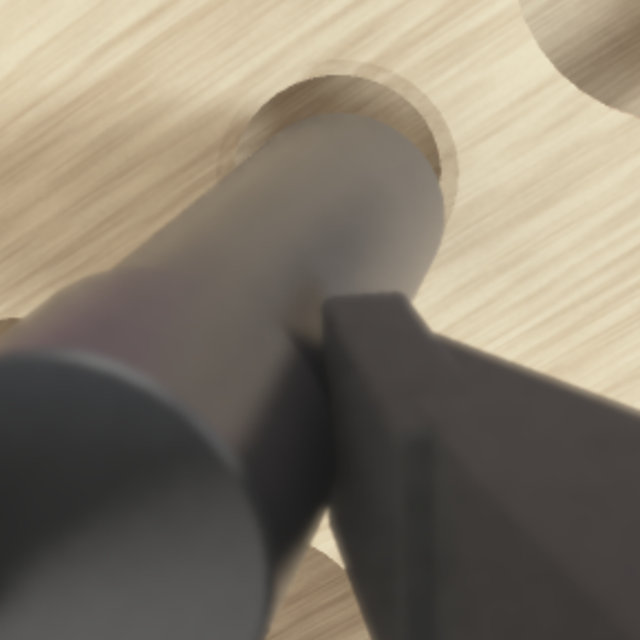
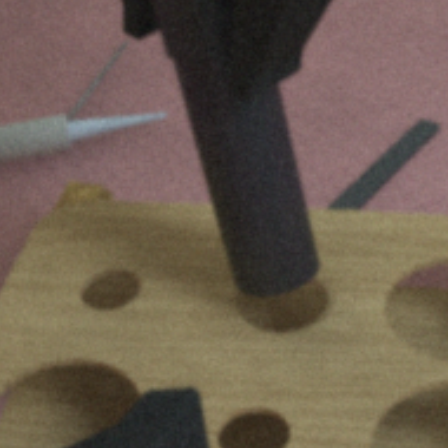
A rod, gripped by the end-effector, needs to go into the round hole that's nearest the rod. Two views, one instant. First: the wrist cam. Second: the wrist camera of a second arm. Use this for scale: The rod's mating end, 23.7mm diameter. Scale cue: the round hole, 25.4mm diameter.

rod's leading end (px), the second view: [277, 271]

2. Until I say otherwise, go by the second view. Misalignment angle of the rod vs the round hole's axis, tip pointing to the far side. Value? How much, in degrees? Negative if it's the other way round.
-9
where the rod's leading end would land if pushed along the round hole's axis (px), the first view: [338, 191]
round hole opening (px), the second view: [282, 298]
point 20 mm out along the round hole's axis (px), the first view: [338, 219]
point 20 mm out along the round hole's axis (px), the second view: [278, 240]
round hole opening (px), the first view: [335, 178]
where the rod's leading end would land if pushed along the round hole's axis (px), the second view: [279, 301]
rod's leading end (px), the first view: [340, 213]
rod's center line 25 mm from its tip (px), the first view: [289, 275]

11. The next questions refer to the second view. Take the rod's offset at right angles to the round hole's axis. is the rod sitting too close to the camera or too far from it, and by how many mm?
too close to the camera, 1.5 mm

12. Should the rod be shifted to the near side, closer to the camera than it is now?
No
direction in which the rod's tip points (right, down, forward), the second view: [0.13, 0.81, 0.57]
